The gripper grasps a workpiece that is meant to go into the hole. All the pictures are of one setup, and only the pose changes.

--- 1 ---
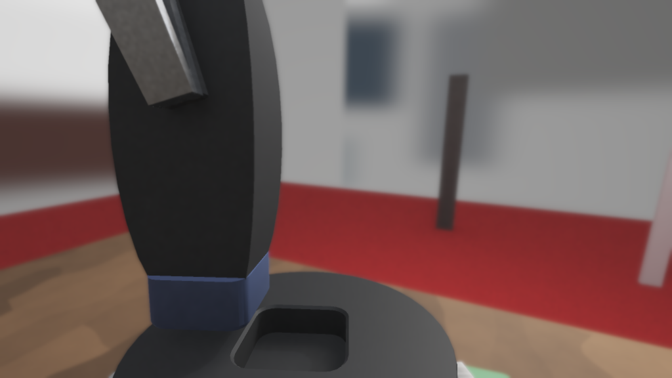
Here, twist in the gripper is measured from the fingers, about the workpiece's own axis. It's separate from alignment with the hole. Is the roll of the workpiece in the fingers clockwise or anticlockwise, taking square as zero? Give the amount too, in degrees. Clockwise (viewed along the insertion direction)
0 degrees
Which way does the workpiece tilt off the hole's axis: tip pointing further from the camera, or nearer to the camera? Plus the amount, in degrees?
0 degrees
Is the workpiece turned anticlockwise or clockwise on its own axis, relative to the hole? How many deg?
0 degrees
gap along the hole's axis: 4.3 mm

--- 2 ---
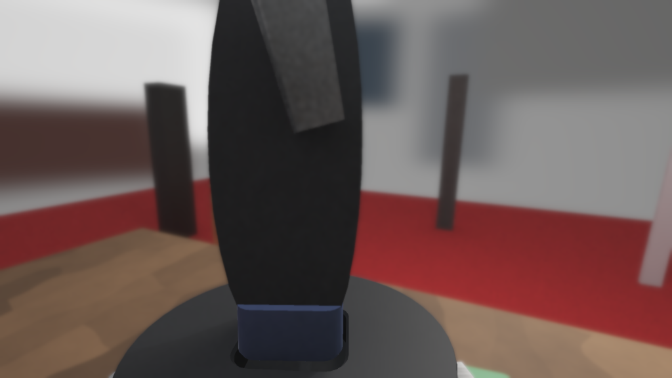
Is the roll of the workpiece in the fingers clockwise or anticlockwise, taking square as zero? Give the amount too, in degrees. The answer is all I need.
clockwise, 15 degrees
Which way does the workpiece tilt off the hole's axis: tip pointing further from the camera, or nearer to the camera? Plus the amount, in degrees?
0 degrees
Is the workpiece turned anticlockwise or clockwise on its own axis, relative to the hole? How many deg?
anticlockwise, 2 degrees
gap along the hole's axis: 0.1 mm

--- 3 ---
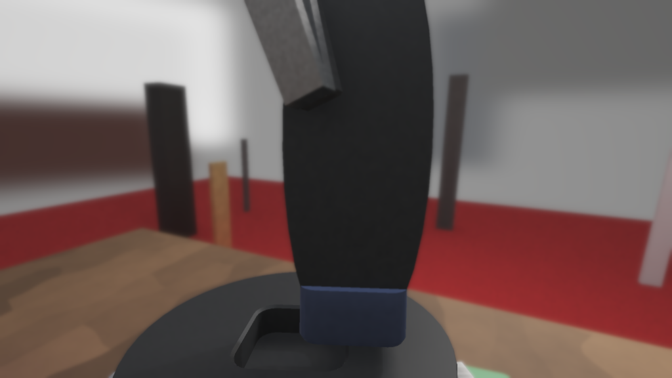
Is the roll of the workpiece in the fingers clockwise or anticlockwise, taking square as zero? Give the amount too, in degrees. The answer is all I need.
anticlockwise, 30 degrees
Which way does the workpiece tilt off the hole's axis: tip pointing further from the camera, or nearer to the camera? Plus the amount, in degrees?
nearer, 4 degrees
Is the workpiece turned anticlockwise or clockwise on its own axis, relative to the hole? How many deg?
0 degrees
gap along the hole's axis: 3.3 mm

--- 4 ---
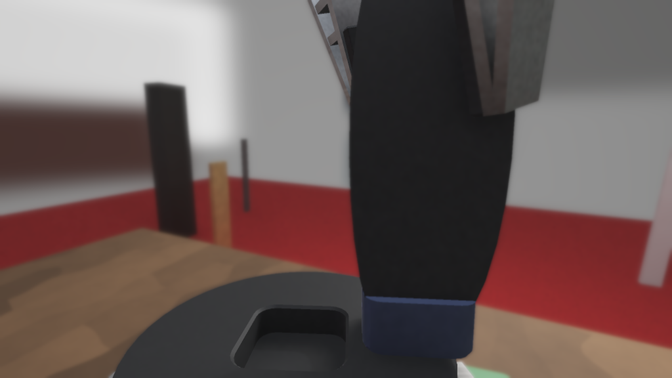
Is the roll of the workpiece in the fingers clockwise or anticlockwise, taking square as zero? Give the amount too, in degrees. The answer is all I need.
clockwise, 30 degrees
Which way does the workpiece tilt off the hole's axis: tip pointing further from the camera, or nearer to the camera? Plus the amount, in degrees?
nearer, 1 degree
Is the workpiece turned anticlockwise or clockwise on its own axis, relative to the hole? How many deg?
clockwise, 2 degrees
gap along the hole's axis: 2.6 mm

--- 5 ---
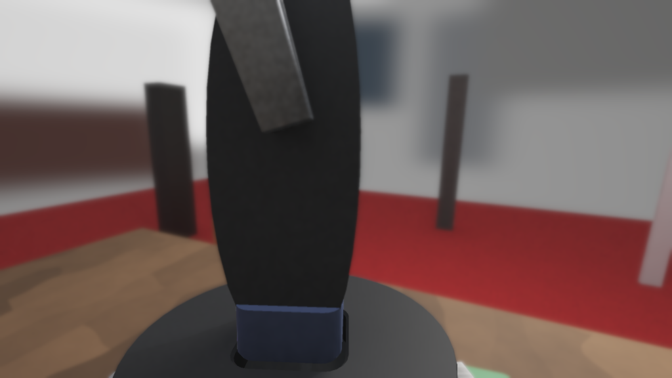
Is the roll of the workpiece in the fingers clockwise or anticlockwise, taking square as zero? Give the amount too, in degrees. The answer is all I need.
0 degrees
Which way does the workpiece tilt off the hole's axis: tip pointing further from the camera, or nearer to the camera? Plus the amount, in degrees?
0 degrees
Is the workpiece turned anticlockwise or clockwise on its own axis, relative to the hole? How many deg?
0 degrees
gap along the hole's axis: 0.1 mm

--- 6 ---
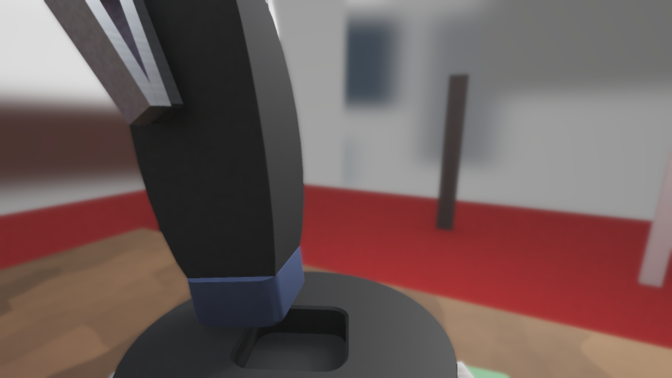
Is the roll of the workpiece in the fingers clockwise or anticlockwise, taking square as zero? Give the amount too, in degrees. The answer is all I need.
anticlockwise, 19 degrees
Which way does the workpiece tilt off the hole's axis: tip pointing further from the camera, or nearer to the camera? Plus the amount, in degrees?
further, 1 degree
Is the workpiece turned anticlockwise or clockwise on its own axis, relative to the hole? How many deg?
clockwise, 8 degrees
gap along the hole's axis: 3.8 mm

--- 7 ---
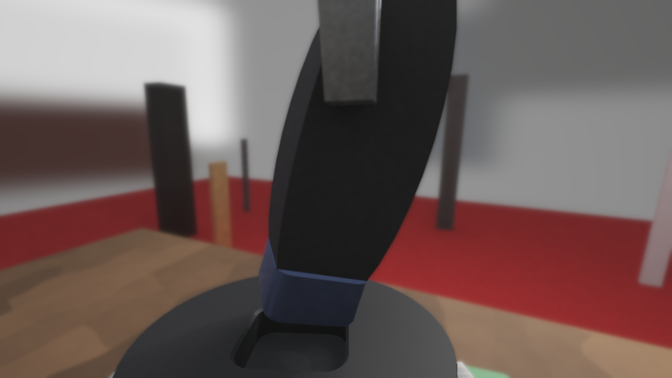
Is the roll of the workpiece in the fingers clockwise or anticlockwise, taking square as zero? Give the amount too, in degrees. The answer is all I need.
anticlockwise, 31 degrees
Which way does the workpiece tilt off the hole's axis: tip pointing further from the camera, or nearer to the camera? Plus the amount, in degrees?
further, 3 degrees
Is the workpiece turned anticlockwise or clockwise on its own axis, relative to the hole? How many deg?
anticlockwise, 21 degrees
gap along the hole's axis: 5.2 mm

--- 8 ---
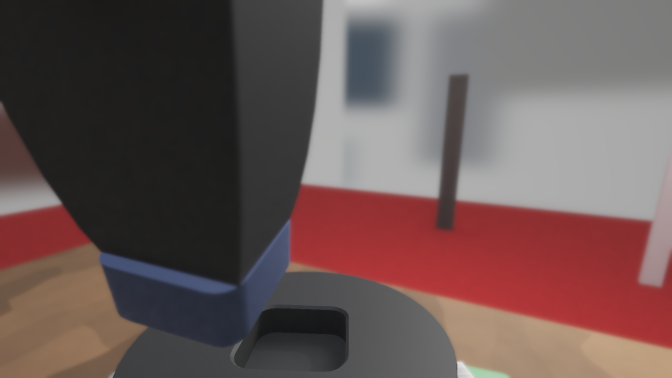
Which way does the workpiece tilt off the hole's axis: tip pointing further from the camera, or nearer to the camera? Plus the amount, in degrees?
further, 20 degrees
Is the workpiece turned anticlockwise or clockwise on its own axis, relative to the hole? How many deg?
clockwise, 10 degrees
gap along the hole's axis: 17.3 mm
